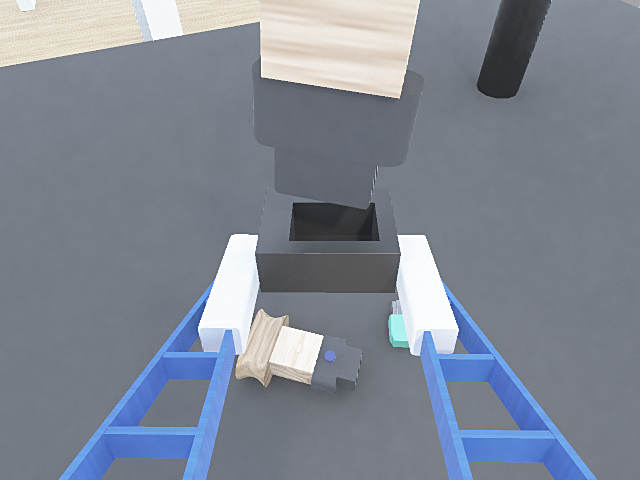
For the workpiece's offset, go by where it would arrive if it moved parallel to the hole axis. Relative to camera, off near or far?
Far

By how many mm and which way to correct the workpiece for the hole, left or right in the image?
1.9 mm right

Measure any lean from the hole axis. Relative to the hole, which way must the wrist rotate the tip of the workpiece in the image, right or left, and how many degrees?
Right, 4.6 degrees

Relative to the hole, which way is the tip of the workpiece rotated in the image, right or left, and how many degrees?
Left, 4.6 degrees

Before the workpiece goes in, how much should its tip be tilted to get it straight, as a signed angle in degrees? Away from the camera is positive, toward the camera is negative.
+1.9°

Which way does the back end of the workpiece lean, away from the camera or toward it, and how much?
Away from the camera, 1.9 degrees.

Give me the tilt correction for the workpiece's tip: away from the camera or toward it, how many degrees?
Away from the camera, 1.9°

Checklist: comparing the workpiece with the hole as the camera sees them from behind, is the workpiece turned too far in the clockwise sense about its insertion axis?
Yes

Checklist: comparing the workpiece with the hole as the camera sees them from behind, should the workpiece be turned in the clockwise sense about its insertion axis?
No

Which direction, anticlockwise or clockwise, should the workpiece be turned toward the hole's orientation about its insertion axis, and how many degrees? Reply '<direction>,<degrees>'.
anticlockwise,12.3
